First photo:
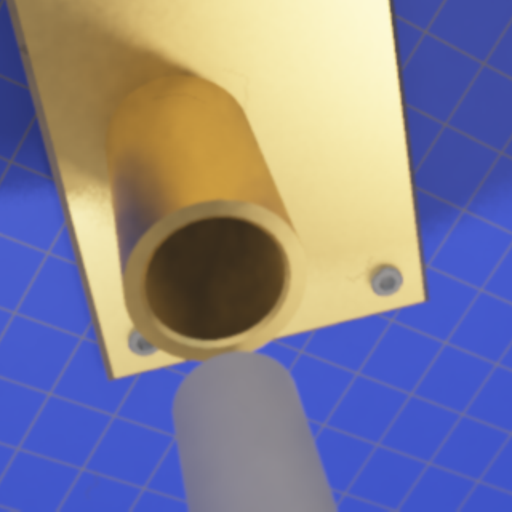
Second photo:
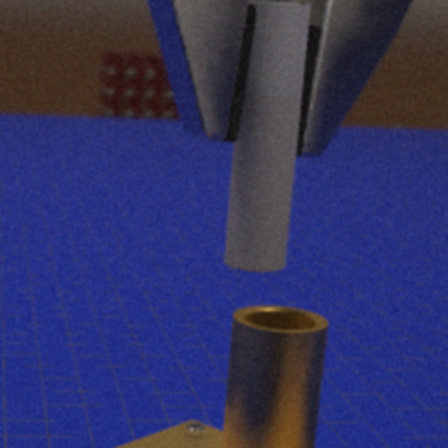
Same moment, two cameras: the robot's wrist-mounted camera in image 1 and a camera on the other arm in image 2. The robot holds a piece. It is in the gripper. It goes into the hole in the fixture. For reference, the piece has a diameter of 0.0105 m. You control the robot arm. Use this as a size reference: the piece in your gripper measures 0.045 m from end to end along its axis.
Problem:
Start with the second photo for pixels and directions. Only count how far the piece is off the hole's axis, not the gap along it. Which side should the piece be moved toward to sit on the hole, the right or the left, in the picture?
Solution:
right
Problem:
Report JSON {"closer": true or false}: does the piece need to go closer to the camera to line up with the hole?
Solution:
{"closer": true}
